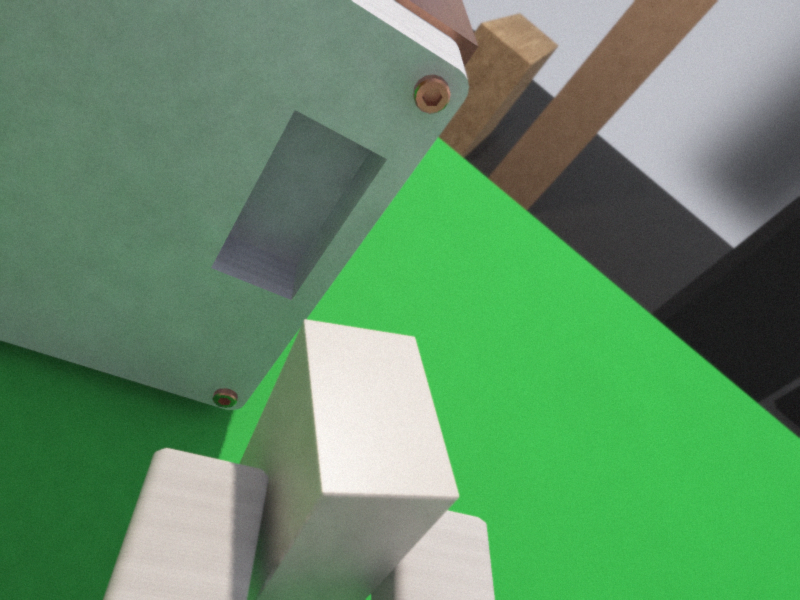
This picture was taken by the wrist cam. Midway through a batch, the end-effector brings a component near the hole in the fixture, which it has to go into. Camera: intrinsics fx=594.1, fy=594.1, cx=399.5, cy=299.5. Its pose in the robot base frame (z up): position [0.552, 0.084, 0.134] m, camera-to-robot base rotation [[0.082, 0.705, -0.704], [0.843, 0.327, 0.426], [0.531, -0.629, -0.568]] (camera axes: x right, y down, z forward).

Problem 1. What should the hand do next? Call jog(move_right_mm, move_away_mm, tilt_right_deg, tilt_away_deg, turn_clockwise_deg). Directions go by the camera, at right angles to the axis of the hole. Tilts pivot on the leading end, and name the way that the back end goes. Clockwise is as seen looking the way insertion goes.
jog(-7.4, -2.5, -9, 0, 8)

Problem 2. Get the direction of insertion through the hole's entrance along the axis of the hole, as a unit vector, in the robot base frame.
[-1.00, 0.06, 0.00]

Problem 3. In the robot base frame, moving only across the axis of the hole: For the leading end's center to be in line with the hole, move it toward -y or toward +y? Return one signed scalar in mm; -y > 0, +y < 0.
7.8

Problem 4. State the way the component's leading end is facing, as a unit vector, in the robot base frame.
[-0.99, -0.09, -0.06]
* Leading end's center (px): (314, 413)
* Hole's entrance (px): (293, 217)
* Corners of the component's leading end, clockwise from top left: (304, 317), (414, 335), (322, 481), (232, 477)
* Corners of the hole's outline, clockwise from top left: (294, 109), (387, 159), (291, 300), (210, 267)
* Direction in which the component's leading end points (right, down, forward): [-0.19, -0.70, 0.69]
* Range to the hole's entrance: 11.6 cm
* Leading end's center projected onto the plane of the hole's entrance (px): (329, 233)
